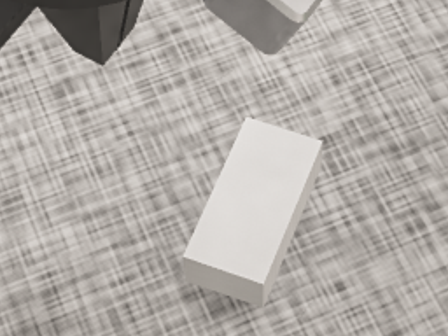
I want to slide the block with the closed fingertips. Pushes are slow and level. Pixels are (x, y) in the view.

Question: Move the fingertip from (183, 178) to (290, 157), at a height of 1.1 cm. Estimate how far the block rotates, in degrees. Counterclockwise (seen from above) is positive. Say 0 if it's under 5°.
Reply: -38
